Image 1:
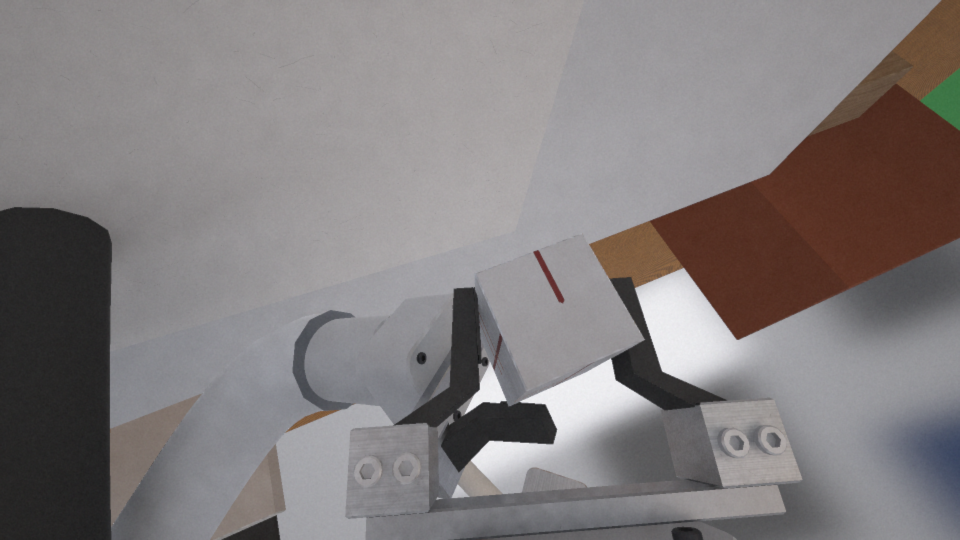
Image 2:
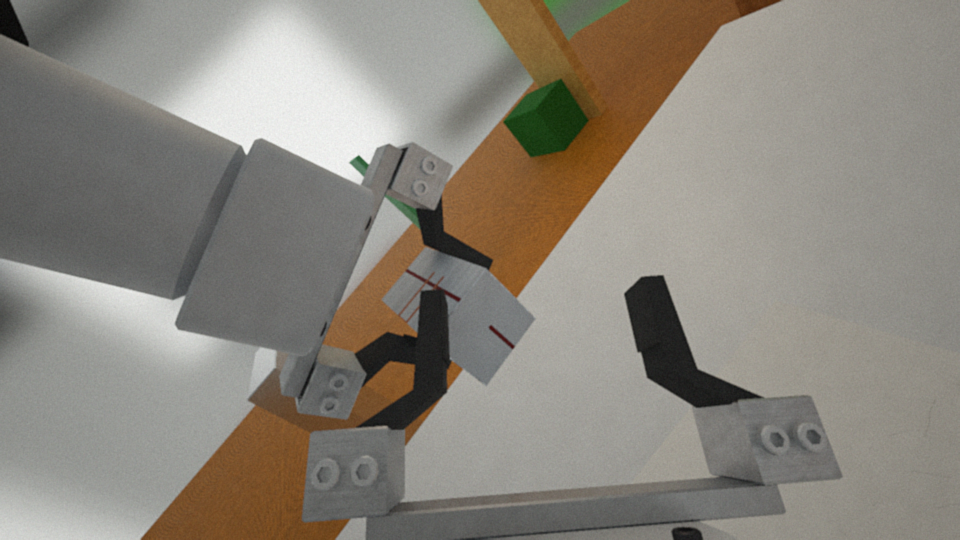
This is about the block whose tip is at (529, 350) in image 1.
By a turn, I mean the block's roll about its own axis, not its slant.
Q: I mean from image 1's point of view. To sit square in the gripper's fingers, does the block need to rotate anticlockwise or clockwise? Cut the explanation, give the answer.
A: clockwise

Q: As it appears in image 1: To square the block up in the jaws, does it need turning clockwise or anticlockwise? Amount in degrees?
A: 18° clockwise

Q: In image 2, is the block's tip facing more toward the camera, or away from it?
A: toward

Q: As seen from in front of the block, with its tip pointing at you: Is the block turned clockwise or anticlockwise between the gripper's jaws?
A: clockwise

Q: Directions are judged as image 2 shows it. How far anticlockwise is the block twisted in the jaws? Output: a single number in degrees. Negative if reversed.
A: -18
